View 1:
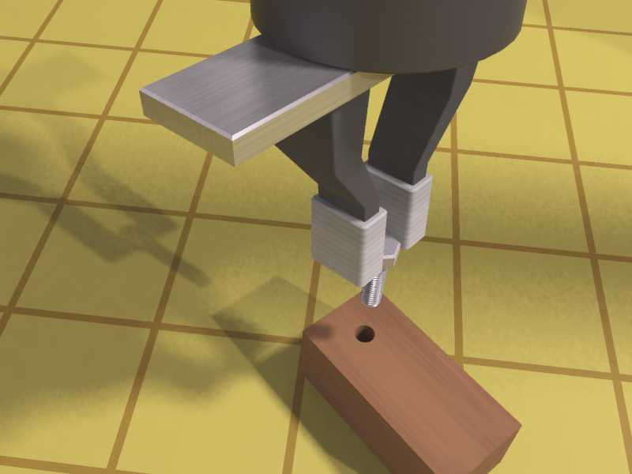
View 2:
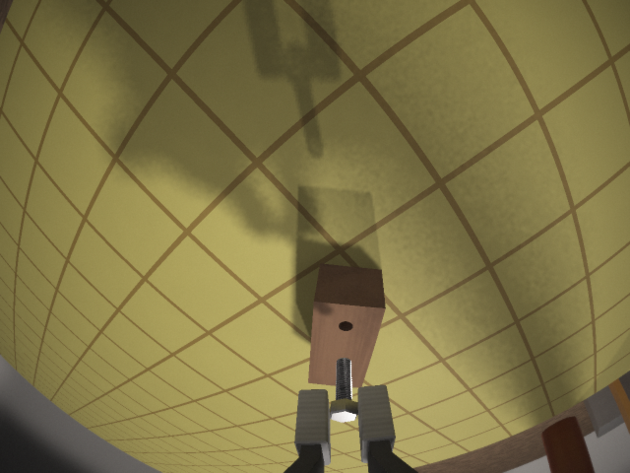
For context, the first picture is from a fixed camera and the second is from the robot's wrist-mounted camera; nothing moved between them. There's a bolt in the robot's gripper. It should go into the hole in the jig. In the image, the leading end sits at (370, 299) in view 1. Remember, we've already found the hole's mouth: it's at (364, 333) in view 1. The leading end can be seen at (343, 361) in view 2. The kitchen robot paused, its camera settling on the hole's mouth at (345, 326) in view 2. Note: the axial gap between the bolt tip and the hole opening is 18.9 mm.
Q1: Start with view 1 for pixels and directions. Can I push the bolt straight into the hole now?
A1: Yes. It's lined up and straight, so push it straight in.
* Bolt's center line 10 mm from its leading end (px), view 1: (374, 278)
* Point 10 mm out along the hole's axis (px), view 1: (367, 316)
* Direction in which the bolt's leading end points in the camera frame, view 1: [-0.07, 0.66, 0.75]
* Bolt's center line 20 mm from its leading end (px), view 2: (343, 405)
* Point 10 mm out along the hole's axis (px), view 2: (344, 343)
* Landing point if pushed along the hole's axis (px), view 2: (345, 326)
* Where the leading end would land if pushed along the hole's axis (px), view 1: (365, 334)
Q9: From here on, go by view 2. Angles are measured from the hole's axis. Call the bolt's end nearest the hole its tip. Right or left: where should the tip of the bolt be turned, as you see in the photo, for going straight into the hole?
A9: right
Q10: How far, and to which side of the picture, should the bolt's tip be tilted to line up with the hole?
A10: 3° to the right
